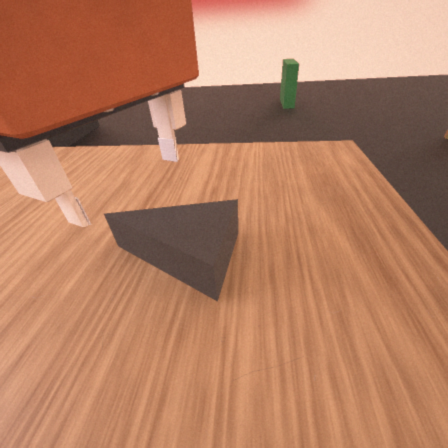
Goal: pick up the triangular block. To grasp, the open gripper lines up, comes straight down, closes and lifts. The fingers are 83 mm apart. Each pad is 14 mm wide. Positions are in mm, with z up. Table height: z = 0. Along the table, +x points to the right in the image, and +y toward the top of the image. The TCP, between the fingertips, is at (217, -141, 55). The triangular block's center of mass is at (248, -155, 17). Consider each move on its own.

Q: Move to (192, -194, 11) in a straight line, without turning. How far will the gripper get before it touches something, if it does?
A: About 42 mm

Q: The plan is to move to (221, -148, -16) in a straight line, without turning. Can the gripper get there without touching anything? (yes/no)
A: no

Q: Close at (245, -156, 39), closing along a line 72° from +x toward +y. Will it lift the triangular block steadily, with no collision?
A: No.

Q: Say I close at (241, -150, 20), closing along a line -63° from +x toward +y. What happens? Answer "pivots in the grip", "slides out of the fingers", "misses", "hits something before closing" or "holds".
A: hits something before closing

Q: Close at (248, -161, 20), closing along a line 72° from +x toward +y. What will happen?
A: It's held firmly, and lifts cleanly.

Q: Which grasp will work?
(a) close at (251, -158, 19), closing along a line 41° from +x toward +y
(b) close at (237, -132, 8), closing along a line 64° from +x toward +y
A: (b)
